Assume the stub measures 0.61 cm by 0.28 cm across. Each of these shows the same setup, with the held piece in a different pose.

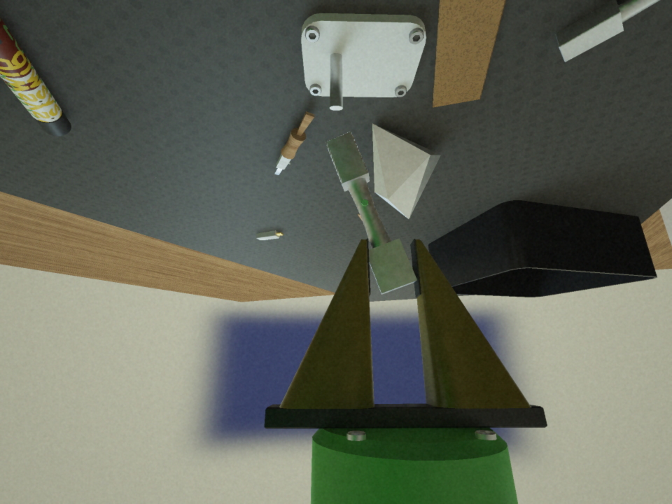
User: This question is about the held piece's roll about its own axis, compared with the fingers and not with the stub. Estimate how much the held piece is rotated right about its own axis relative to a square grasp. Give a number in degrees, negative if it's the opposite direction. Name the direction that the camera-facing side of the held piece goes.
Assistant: -10
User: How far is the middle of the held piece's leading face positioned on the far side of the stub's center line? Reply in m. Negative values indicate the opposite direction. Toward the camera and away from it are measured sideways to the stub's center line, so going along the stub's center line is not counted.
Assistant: 0.0004
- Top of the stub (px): [336, 108]
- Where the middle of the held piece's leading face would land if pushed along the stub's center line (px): [339, 108]
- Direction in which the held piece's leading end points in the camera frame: [-0.33, -0.91, 0.24]

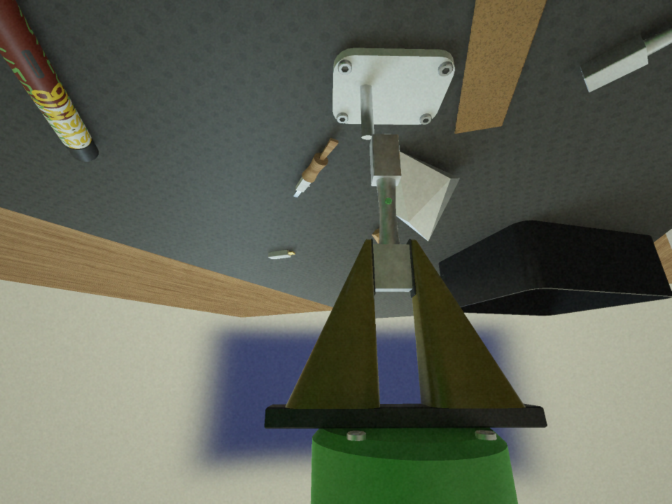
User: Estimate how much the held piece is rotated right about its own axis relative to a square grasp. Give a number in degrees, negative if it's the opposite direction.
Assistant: 0
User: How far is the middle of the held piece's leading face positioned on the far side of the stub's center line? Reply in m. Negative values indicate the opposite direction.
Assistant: -0.0019
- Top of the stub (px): [368, 137]
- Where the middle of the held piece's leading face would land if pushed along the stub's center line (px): [383, 133]
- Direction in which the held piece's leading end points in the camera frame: [0.00, -0.95, 0.31]

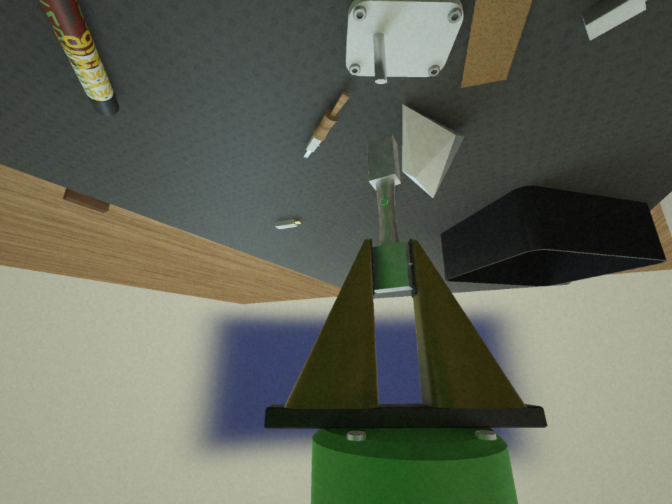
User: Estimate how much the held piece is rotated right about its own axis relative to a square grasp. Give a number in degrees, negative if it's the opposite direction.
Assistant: -29
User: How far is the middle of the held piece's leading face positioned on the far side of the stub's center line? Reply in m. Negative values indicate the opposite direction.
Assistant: -0.0011
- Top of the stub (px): [381, 81]
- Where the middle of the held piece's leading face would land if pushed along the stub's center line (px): [378, 80]
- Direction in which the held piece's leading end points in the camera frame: [-0.01, -0.94, 0.34]

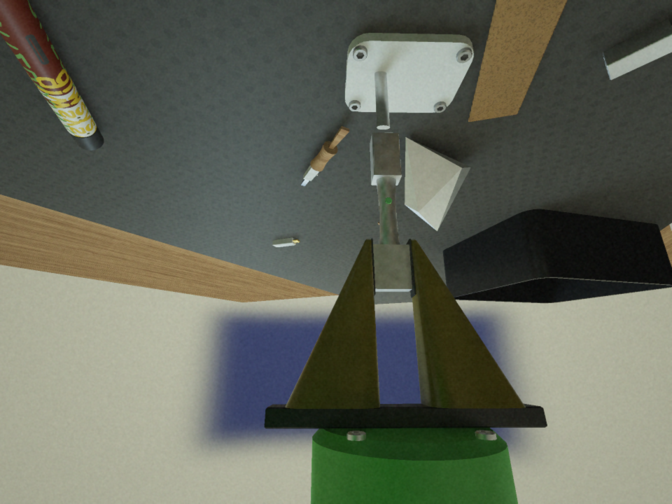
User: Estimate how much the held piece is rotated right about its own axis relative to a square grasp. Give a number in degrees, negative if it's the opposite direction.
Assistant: 0
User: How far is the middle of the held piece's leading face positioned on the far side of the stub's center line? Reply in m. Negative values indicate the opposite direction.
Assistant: 0.0000
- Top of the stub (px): [383, 127]
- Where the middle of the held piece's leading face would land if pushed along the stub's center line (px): [383, 127]
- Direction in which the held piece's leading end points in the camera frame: [0.00, -0.96, 0.29]

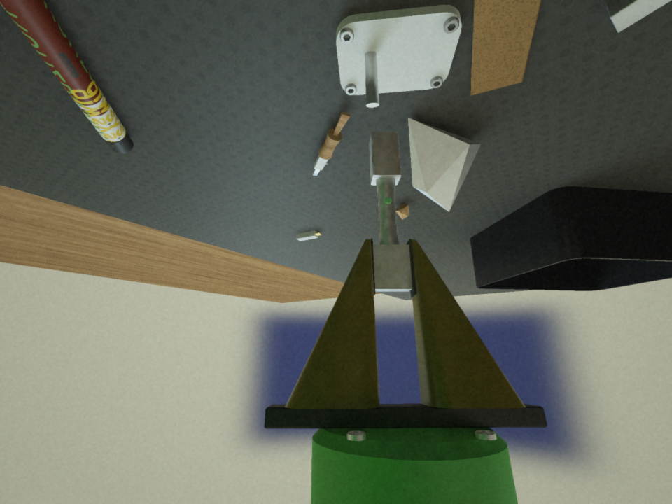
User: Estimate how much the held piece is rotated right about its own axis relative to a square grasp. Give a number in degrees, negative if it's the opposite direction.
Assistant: 0
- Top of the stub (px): [372, 105]
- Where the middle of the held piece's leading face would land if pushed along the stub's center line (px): [381, 104]
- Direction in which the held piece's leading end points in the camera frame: [-0.01, -0.96, 0.28]

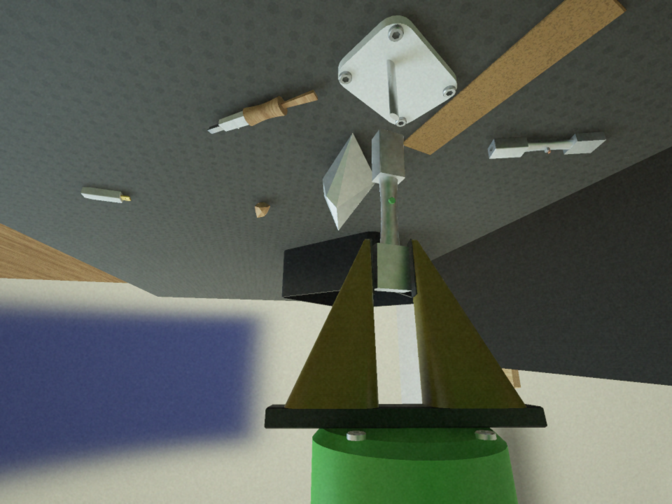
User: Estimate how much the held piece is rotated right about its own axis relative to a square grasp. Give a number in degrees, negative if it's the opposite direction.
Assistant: 17
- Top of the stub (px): [394, 116]
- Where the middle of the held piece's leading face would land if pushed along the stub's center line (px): [386, 117]
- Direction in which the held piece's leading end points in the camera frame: [0.02, -0.96, 0.27]
